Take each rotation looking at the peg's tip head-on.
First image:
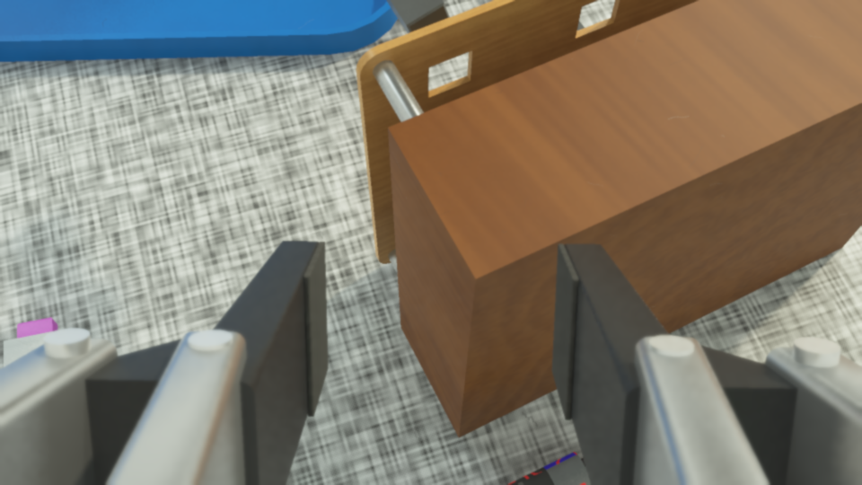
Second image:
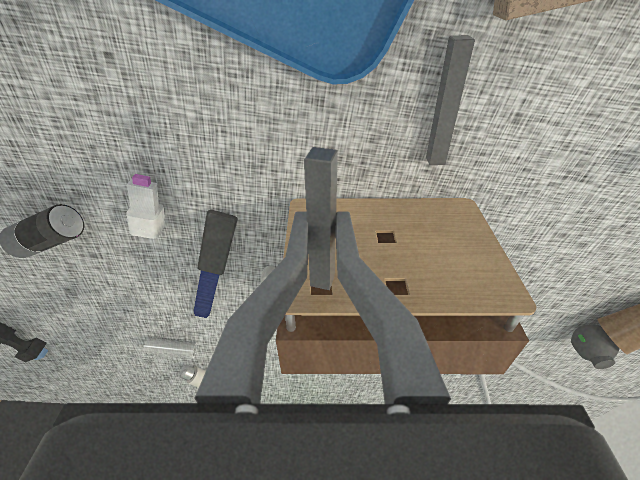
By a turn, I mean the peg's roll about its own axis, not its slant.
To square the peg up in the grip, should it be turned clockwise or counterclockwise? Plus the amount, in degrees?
16° clockwise
